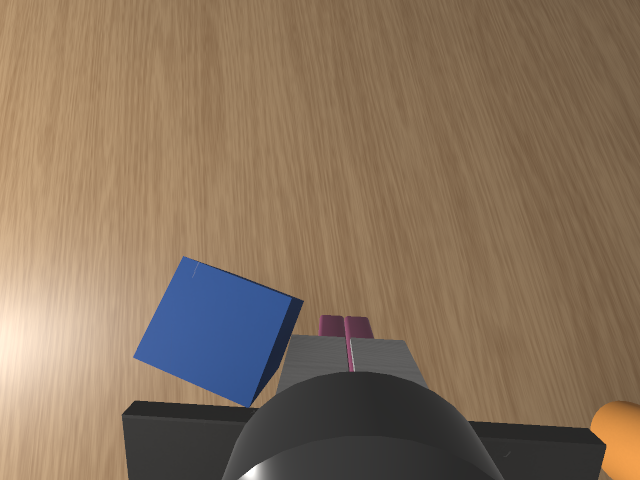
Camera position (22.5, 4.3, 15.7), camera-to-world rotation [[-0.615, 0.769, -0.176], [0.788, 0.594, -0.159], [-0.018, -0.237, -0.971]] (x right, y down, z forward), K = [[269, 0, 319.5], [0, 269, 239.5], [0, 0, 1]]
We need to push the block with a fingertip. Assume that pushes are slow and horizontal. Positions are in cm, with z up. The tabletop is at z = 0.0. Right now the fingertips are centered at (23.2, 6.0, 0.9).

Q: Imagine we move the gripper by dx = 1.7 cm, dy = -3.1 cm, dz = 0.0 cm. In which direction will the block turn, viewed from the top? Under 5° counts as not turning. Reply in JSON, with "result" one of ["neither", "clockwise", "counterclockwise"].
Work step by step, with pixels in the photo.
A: The push goes from (342, 335) to (277, 323).
In the photo, it goes mostly left.
The center of mass is at (239, 322). Projected to the push's height, it's at (251, 319).
The push's line passes through the center of mass.
Pushing left, through the center of mass, slides it with almost no turn.
Answer: {"result": "neither"}
